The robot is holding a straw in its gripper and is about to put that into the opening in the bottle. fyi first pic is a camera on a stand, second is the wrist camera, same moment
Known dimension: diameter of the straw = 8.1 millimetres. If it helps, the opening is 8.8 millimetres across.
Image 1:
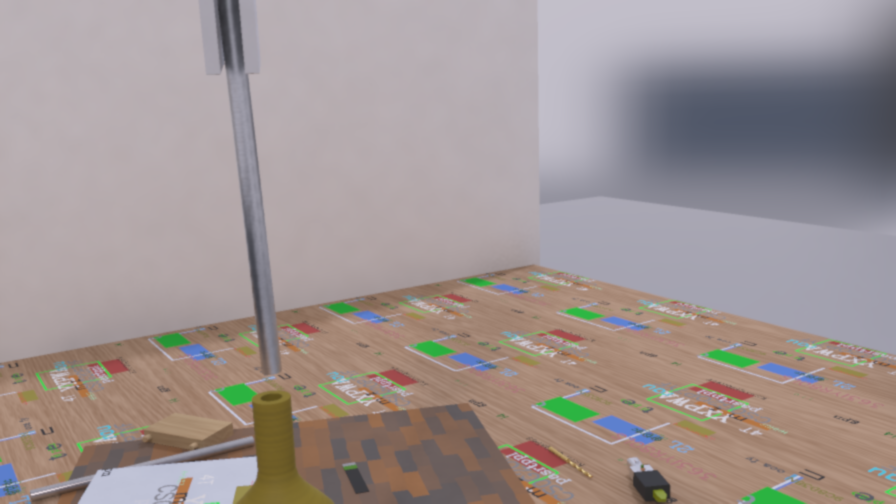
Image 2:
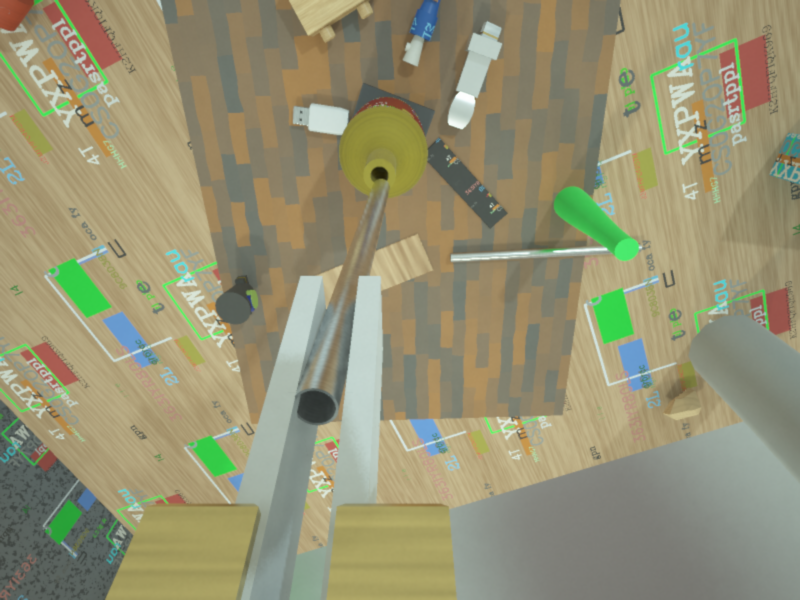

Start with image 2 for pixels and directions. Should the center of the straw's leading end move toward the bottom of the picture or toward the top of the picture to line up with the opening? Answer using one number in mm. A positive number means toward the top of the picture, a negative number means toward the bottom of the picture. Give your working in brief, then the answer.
Tip at [381, 187], opening at [379, 175]
Gap along the axis ≈ 11.9 mm
Pushed straight in, it lands at [382, 181]
Its miss has a component of 6.4 px toward the bottom of the picture
Scale that way ≈ 2.1 px/mm
Offset = 6.4 / 2.1 = 3.0 mm
Answer: +3.0
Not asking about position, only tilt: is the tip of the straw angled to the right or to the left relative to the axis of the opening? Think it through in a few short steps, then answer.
Tip at [381, 187]
50 mm back along its center line: [371, 220]
If it were straight, that would be at [376, 219]
The difference has a component of 5.2 px to the left
At about 2.72 px/mm, that's 5.2 / 2.72 = 1.9 mm
Its back end leans asin(1.9 / 50) = 2° that way, so its tip points to the right
Answer: Right
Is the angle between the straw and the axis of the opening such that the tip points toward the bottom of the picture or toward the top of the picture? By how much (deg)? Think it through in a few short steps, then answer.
Tip at [381, 187]
50 mm back along its center line: [371, 220]
If it were straight, that would be at [376, 219]
The difference has a component of 1.1 px toward the bottom of the picture
At about 2.64 px/mm, that's 1.1 / 2.64 = 0.4 mm
Its back end leans asin(0.4 / 50) = 0° that way
Answer: 0 deg
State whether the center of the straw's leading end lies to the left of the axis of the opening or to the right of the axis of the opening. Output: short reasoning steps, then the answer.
Tip at [381, 187], opening at [379, 175]
Gap along the axis ≈ 11.9 mm
Pushed straight in, it lands at [382, 181]
Its miss has a component of 2.4 px to the right
Scale that way ≈ 2.08 px/mm
Offset = 2.4 / 2.08 = 1.2 mm
Answer: Right
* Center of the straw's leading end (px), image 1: [272, 371]
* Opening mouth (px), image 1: [271, 397]
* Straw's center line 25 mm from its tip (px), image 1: [264, 311]
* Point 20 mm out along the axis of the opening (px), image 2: [377, 185]
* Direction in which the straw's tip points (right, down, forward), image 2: [0.04, -0.45, 0.89]
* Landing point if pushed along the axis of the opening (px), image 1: [274, 399]
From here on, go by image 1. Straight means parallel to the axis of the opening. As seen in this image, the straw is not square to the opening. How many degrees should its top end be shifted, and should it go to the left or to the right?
2 degrees, to the right
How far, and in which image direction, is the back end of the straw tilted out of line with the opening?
2° to the left
